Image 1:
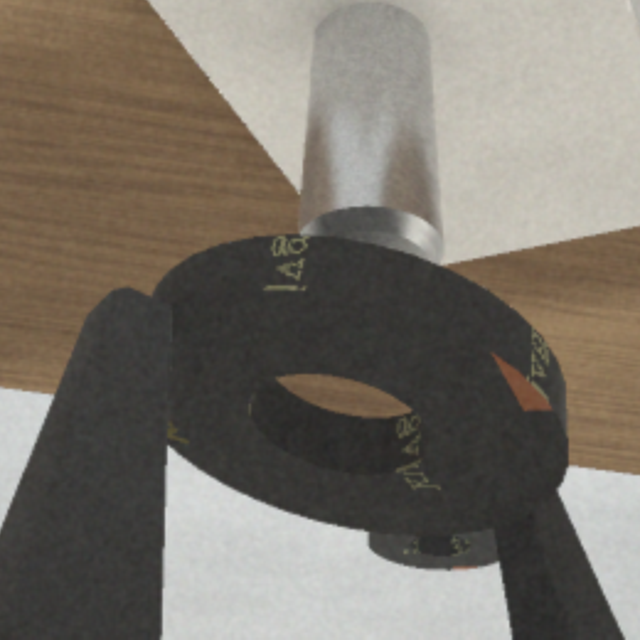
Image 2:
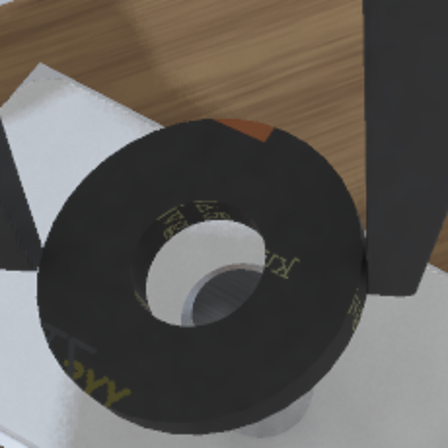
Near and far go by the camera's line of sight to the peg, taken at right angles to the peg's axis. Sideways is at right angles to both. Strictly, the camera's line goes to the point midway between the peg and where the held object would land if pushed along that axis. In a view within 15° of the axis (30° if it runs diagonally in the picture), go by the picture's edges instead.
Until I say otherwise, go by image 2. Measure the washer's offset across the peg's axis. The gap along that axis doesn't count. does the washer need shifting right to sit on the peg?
yes

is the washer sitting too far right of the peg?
no

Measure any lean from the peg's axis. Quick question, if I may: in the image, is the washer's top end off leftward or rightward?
It is off 9° leftward.

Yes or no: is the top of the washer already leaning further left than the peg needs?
yes
